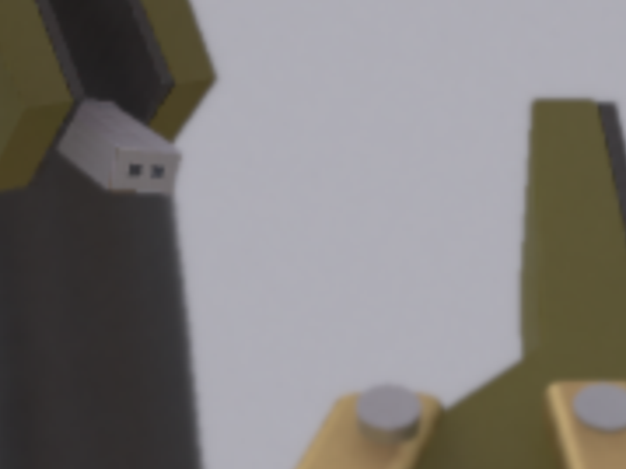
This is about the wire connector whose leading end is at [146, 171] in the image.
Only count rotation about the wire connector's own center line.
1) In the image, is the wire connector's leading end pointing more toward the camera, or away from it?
toward
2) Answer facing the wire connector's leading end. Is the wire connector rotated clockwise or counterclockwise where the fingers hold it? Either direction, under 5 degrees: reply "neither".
clockwise
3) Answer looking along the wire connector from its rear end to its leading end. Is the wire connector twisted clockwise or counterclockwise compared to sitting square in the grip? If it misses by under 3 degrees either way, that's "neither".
counterclockwise
